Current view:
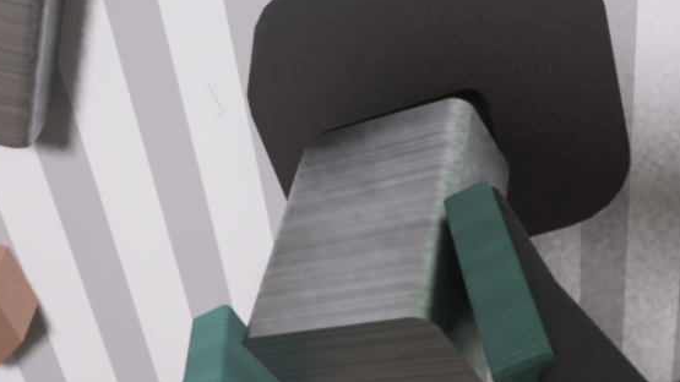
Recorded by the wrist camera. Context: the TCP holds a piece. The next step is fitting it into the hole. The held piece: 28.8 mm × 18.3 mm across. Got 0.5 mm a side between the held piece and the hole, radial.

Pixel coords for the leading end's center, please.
(405, 158)

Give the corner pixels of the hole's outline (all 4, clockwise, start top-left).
(304, 137), (482, 82), (508, 181), (340, 229)

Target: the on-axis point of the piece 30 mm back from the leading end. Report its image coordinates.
(369, 320)

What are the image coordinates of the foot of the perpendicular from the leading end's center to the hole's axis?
(413, 185)

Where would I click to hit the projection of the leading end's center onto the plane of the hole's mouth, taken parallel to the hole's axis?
(399, 133)

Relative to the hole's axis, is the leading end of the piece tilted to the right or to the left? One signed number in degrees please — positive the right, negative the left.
18.0

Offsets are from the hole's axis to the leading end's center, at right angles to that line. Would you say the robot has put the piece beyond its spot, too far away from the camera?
No

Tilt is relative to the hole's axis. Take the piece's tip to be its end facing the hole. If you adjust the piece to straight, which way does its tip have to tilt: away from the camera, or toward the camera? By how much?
Away from the camera, 14.9 degrees

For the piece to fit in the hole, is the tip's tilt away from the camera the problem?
No

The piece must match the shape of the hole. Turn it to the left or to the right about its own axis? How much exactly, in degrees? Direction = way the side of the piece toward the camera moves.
right, 11.5 degrees

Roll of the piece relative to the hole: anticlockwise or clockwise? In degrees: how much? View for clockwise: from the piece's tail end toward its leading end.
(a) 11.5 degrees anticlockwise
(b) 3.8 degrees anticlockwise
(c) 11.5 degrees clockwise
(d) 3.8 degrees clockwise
a

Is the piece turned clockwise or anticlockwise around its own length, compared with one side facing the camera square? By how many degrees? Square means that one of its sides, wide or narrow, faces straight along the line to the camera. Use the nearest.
anticlockwise, 35.8 degrees
